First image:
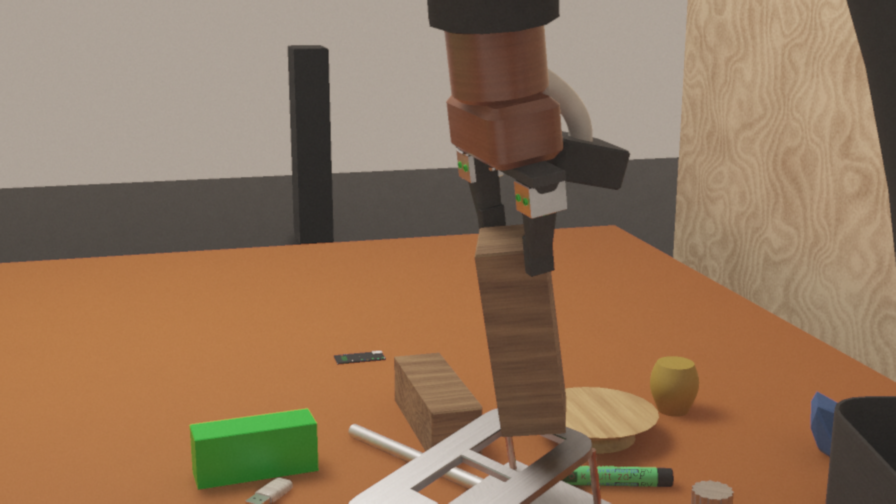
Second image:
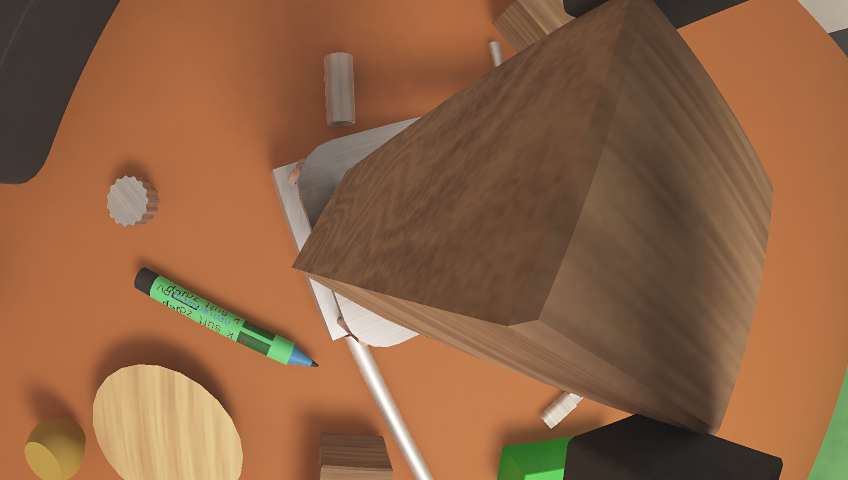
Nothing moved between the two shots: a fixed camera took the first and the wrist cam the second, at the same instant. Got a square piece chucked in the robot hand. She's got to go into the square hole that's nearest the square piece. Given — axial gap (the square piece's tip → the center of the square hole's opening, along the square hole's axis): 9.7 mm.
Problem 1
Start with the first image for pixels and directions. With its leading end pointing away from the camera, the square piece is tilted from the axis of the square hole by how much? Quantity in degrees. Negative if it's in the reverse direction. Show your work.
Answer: Leading end at [534, 418]
50 mm back along its center line: [525, 348]
If it were straight, that would be at [525, 347]
The difference has a component of 1.4 px toward the camera
At about 0.79 px/mm, that's 1.4 / 0.79 = 1.8 mm
Its tail end leans asin(1.8 / 50) = 2° that way, so its leading end points away from the camera
Final answer: +2
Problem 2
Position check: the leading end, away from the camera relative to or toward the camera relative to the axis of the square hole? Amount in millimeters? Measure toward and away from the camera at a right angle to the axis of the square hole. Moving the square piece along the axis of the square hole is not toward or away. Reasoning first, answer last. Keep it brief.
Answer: The first image: leading end at [534, 418], square hole at [517, 444]
The second image: leading end at [364, 246], square hole at [397, 232]
Let g be the gap along the axis, d the offset away from the first image's camera, and s the offset to the right in the first image
s ≈ 12.7 mm
In the first image it looks 14.1 mm out along the axis: 0.84 g + 0.54 d - 0.01 s = 14.1
In the second image it looks 4.5 mm across the axis (down is positive): 0.9 d - 0.44 s = 4.5
Solving: g = 9.7 mm, d = 11.2 mm
Final answer: 11.2 mm away
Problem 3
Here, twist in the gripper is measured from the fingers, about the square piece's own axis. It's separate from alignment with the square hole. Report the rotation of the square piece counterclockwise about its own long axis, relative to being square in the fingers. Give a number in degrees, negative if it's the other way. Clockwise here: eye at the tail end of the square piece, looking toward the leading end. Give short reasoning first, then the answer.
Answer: Across its leading end, its midline runs from [505, 420] to [564, 416]
Square in the fingers, that would run from [508, 428] to [560, 408]
So it's rolled about 30° clockwise
Final answer: -30
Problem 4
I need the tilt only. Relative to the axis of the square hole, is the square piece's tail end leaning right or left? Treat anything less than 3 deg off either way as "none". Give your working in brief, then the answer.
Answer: Leading end at [534, 418]
50 mm back along its center line: [525, 348]
If it were straight, that would be at [525, 347]
The difference has a component of 0.1 px left
At about 1.67 px/mm, that's 0.1 / 1.67 = 0.1 mm
Its tail end leans asin(0.1 / 50) = 0° that way
Final answer: none
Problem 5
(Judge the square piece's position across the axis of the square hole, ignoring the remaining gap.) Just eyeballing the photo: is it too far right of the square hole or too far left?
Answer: It's too far right.
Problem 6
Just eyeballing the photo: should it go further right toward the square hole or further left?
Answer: It should go further left.
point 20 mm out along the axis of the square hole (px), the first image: [513, 416]
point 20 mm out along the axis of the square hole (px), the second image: [417, 231]
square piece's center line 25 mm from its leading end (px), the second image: [388, 244]
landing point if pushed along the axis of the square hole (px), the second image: [358, 245]
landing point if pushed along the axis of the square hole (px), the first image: [536, 431]
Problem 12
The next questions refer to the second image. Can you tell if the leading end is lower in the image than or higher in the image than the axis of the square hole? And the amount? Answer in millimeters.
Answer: 5.3 mm lower
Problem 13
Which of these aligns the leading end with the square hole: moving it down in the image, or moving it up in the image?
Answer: up
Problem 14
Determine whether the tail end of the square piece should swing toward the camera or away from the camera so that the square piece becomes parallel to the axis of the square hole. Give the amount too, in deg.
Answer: 1 deg toward
